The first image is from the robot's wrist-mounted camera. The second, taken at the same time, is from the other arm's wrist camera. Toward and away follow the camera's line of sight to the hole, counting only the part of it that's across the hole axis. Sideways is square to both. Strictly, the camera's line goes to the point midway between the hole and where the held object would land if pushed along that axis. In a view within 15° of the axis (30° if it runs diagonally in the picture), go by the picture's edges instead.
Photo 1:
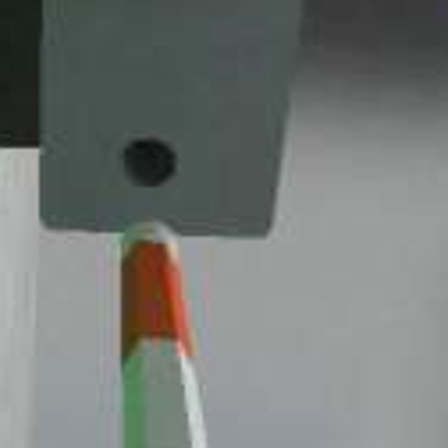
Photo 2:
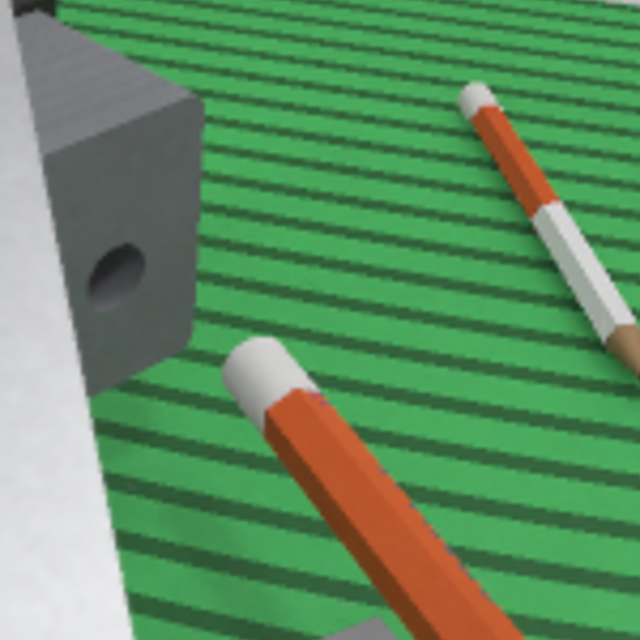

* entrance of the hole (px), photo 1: (147, 163)
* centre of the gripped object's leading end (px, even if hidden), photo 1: (147, 244)
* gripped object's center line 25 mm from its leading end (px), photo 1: (150, 283)
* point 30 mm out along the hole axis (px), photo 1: (147, 242)
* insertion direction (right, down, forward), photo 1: [-0.07, -0.69, 0.72]
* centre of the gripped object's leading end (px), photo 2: (250, 361)
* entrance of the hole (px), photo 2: (116, 277)
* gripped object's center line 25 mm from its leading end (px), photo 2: (332, 466)
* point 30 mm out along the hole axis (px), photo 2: (249, 368)
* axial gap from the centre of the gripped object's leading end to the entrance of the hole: 29.0 mm
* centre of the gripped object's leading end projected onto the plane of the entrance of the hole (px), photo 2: (121, 274)
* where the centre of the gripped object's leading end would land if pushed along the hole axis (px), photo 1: (148, 168)

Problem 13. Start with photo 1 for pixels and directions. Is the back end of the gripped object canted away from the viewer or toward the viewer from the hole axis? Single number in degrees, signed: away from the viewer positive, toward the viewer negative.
-18

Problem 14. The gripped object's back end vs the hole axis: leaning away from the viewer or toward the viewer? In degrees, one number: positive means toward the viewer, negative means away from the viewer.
18

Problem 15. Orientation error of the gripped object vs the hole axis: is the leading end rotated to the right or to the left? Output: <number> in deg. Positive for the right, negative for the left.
-1

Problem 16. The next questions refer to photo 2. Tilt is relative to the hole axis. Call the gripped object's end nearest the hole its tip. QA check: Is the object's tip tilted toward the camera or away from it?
The tip is tilted 13° away from the camera.
